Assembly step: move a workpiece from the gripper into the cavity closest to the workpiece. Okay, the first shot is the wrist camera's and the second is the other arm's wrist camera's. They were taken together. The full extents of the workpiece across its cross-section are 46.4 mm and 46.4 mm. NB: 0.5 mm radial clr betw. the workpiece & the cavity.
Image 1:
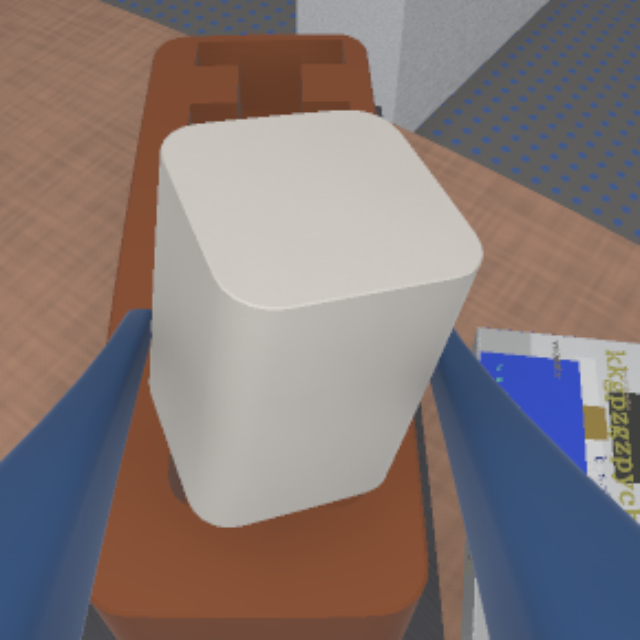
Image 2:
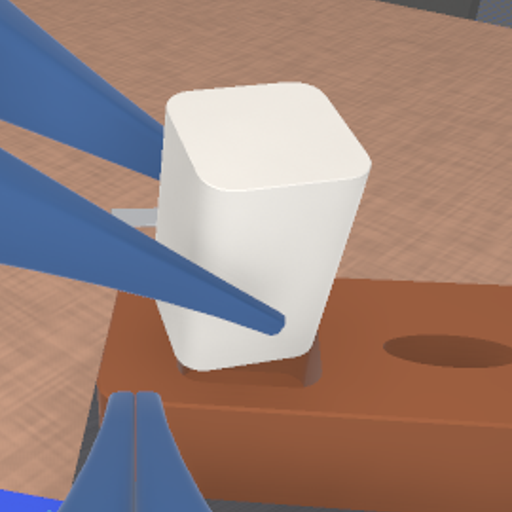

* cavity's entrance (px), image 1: (269, 420)
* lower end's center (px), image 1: (267, 423)
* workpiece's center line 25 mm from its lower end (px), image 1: (283, 353)
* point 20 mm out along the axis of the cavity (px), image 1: (266, 374)
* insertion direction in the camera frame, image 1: [0.01, 0.59, 0.81]
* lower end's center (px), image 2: (230, 313)
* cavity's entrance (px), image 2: (249, 340)
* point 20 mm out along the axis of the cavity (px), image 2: (254, 291)
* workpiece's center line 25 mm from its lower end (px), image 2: (241, 255)
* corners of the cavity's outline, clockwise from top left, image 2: (184, 297), (315, 304), (323, 389), (175, 380)
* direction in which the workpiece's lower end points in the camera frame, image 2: [-0.04, 0.61, 0.79]
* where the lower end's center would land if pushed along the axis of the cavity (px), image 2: (228, 338)
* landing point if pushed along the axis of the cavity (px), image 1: (268, 446)
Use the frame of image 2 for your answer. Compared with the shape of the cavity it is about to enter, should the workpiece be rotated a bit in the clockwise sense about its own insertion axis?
Yes
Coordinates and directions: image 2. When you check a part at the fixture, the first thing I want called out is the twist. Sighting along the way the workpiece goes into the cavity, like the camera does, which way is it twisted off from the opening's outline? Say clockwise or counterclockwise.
counterclockwise
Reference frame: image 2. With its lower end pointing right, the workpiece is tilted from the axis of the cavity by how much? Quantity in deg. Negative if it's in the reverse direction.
-5
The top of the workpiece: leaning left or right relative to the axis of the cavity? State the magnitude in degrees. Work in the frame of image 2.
right, 5°
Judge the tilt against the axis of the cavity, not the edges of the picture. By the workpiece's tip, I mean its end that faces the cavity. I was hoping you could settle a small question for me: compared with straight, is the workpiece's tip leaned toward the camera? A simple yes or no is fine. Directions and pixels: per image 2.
No
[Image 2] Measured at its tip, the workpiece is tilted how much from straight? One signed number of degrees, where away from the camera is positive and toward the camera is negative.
+9°
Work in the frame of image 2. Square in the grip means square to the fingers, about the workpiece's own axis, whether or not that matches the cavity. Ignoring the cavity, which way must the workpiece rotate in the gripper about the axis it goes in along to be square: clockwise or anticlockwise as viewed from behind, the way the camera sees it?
clockwise
